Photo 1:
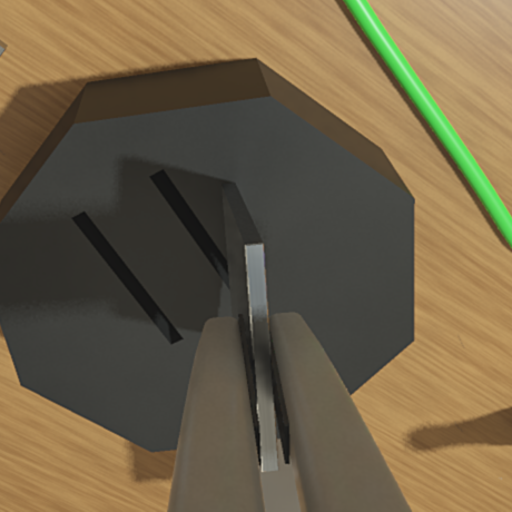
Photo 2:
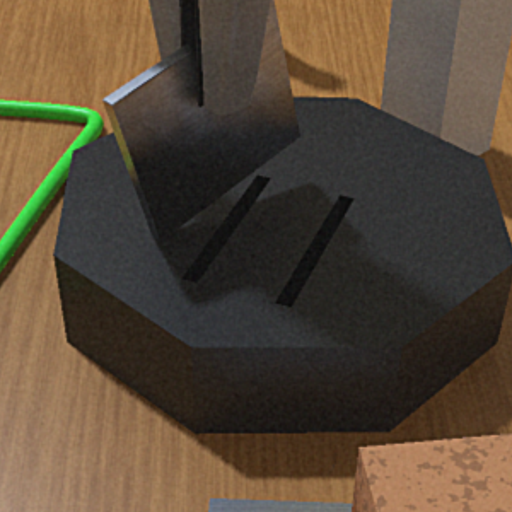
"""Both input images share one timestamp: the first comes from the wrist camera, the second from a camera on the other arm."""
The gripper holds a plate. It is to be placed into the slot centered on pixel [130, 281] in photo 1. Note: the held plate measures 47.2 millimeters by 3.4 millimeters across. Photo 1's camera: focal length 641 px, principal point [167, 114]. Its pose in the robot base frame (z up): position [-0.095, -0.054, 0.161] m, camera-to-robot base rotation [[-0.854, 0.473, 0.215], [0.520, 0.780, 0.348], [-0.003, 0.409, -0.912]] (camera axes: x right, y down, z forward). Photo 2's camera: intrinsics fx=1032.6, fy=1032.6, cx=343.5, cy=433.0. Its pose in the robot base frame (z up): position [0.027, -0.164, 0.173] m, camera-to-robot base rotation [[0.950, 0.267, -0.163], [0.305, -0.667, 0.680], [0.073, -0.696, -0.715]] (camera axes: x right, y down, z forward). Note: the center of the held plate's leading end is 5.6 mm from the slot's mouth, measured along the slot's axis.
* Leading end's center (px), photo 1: [235, 274]
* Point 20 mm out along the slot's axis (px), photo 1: [125, 337]
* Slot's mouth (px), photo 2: [317, 247]
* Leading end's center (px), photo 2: [228, 185]
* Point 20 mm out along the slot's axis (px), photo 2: [322, 174]
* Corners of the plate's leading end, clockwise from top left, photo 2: [152, 236], [291, 132], [300, 137], [161, 242]
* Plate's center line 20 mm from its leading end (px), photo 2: [210, 117]
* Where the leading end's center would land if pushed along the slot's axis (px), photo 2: [228, 204]
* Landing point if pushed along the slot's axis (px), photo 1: [233, 260]
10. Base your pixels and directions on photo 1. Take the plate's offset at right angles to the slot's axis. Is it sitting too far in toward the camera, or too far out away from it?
Too far in toward the camera
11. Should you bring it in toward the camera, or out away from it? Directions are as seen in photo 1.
Out away from it
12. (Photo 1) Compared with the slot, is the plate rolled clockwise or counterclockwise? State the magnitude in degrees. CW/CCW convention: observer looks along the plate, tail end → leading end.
26° clockwise
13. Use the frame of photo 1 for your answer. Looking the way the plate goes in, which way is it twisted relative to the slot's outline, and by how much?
Clockwise, 26°
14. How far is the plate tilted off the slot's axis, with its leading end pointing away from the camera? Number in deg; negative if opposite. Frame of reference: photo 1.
14
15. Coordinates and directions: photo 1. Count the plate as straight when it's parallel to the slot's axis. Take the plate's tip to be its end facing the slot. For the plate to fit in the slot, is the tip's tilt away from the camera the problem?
Yes
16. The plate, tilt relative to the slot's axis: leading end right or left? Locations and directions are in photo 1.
Left
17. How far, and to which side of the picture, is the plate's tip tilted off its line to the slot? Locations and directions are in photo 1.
2° to the left
